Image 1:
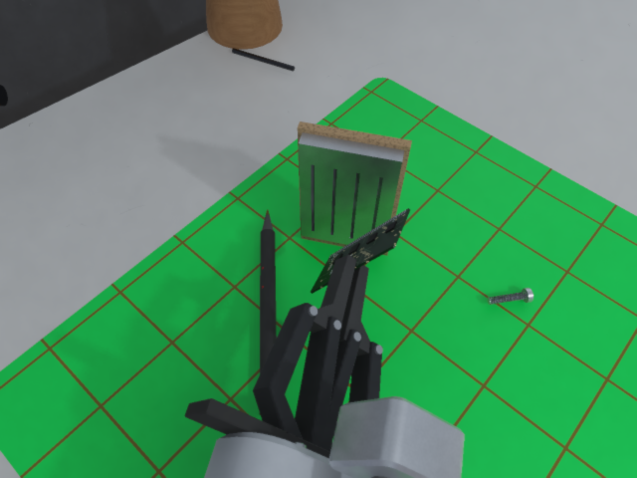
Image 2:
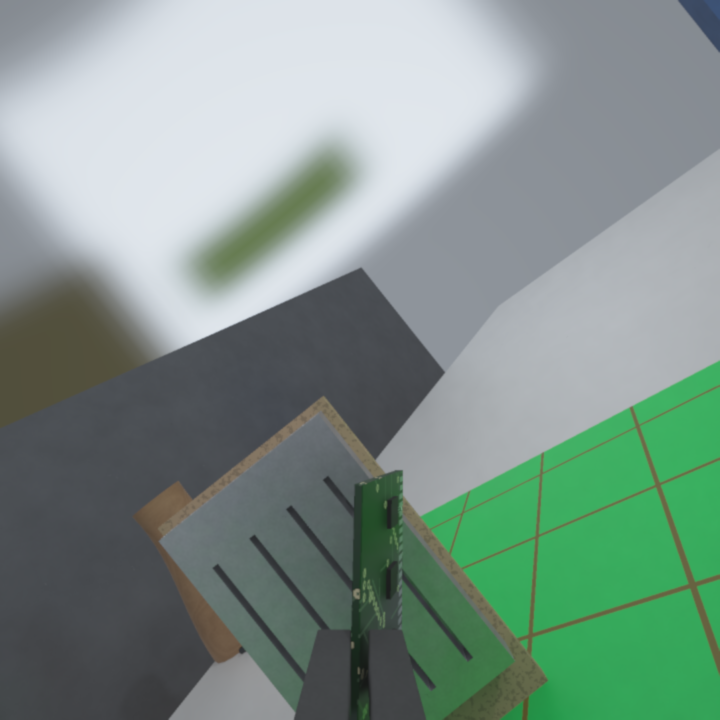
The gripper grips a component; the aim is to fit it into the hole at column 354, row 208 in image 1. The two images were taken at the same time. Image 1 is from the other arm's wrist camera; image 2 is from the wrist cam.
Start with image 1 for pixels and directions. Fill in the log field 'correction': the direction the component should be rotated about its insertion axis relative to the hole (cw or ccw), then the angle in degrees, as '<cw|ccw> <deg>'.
ccw 38.6
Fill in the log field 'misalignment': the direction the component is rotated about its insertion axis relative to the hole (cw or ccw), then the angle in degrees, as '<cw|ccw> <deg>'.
cw 38.6
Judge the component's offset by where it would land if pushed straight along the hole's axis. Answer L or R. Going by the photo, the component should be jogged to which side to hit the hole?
L
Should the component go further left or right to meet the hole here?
left
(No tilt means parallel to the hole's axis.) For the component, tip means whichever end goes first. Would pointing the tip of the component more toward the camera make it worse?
No
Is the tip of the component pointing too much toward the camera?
No
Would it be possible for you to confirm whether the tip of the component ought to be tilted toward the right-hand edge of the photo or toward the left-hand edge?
It ought to be tilted toward the left-hand edge.
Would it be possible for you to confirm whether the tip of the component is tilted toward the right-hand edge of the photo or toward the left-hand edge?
It is tilted toward the right-hand edge.
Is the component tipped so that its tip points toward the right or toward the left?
Its tip points toward the right.
